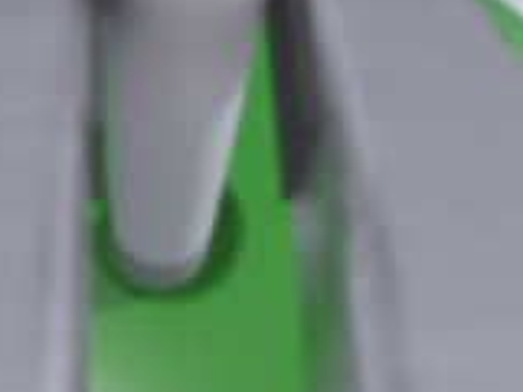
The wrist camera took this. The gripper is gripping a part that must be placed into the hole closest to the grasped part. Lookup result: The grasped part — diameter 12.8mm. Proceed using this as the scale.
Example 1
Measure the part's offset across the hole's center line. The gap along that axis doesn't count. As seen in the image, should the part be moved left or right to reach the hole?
Right
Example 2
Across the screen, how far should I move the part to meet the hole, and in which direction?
1.4 mm to the right
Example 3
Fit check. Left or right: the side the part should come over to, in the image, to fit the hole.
Right
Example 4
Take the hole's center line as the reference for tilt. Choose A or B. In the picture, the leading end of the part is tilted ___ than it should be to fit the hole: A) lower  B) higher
A
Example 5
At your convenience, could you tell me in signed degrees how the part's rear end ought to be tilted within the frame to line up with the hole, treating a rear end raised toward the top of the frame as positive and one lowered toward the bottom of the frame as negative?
-4.9°
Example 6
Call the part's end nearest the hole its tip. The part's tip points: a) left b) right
b
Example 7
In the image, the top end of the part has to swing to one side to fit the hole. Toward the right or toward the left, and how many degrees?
Toward the right, 5.8°
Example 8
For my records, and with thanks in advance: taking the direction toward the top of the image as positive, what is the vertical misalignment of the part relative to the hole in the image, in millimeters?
-3.0 mm
